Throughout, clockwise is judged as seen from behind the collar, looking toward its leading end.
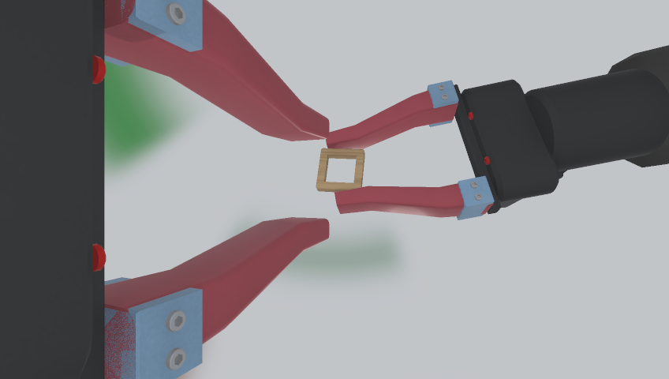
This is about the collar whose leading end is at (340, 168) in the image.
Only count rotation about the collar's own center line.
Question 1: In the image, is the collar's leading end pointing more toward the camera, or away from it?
toward
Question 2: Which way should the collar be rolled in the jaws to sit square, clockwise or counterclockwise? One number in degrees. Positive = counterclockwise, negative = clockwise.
-15
